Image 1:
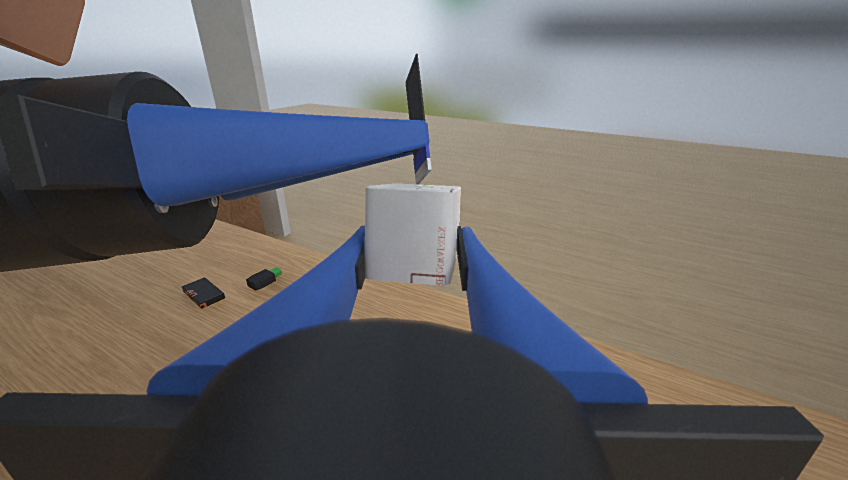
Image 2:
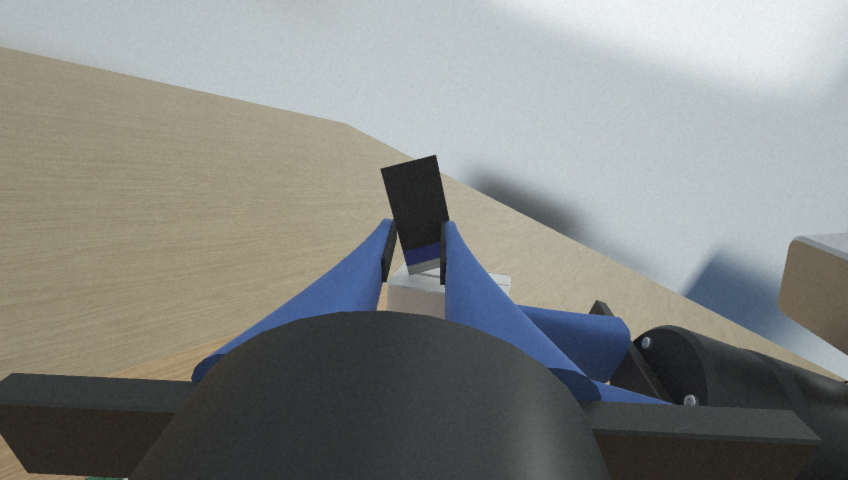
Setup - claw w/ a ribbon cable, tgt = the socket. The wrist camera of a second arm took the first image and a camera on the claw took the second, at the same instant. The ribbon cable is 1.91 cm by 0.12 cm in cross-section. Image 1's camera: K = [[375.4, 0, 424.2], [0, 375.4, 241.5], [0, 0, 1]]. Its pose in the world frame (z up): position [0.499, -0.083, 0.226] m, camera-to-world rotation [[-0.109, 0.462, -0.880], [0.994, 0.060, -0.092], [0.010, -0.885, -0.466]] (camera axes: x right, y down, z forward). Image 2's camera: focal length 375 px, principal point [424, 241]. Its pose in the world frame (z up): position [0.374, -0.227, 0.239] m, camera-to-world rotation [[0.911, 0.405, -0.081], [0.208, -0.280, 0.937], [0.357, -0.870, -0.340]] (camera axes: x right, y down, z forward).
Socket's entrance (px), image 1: [421, 185]
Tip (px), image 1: [423, 177]
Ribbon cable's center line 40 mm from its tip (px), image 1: [411, 71]
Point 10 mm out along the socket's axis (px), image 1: [422, 157]
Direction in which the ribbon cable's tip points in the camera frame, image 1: [0.11, 0.99, -0.09]
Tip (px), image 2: [433, 268]
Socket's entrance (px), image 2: [436, 276]
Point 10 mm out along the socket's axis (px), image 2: [438, 251]
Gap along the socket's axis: 2.9 mm
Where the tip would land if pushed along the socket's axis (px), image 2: [433, 275]
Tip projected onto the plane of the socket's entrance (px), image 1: [422, 185]
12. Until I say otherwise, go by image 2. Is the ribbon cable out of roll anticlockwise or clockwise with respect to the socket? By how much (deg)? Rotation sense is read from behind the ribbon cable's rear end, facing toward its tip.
Anticlockwise, 22°
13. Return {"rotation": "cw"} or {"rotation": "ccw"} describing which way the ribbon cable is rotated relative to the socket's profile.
{"rotation": "ccw"}
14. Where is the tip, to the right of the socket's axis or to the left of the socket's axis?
Left
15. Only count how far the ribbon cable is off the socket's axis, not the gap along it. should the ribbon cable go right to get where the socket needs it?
yes
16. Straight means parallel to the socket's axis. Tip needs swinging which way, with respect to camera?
Toward the camera.
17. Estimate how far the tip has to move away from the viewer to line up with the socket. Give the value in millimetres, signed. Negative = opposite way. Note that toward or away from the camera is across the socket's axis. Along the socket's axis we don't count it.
-0.5
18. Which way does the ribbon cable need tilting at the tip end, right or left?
Left
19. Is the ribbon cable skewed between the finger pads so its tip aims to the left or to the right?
Right
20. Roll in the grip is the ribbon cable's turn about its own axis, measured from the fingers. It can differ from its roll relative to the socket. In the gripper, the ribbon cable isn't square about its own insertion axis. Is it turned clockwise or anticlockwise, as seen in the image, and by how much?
anticlockwise, 11°
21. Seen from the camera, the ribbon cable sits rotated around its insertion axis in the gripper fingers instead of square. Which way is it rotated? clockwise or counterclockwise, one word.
counterclockwise
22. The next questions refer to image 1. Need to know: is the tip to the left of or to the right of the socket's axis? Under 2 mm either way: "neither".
neither
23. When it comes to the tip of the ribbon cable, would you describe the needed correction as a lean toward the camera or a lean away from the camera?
Away
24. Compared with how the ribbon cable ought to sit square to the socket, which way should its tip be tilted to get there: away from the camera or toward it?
Away from the camera
